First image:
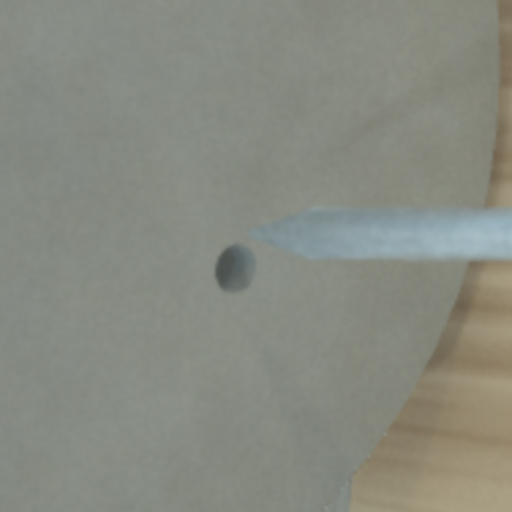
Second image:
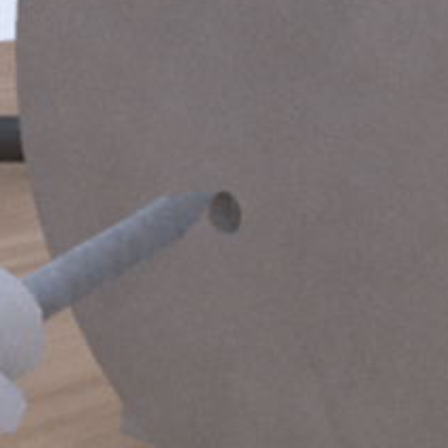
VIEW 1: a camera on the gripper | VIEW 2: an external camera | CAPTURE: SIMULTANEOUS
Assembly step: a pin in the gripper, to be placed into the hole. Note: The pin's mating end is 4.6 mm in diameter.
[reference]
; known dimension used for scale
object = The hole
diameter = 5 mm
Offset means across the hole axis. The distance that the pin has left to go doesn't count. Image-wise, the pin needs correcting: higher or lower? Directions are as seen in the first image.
Lower
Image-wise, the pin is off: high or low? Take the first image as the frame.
High
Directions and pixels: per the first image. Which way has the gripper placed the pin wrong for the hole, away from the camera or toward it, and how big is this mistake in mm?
Toward the camera, 4.5 mm.
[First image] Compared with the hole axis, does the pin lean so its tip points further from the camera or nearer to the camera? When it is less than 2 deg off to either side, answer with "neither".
Nearer
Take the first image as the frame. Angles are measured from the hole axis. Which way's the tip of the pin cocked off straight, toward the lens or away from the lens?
Toward
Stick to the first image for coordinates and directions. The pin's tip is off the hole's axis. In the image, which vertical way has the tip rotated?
Down
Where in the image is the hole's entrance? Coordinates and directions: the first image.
(235, 268)
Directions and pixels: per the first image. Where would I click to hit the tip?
(250, 233)
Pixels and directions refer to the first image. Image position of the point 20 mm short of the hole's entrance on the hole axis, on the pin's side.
(376, 298)
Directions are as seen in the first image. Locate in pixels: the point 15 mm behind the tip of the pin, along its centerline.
(384, 233)
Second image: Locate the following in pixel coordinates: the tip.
(212, 193)
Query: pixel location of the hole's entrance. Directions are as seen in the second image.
(224, 213)
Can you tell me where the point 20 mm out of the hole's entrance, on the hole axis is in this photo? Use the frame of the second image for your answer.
(90, 240)
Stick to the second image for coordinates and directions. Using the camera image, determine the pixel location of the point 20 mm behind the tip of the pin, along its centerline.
(92, 264)
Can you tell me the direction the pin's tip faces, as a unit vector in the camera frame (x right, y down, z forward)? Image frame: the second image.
[0.58, -0.28, 0.77]
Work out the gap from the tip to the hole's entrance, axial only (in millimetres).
6.5 mm
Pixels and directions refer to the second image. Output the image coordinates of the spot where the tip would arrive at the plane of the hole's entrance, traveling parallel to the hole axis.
(254, 185)
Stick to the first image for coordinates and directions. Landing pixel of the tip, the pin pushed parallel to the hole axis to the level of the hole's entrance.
(207, 225)
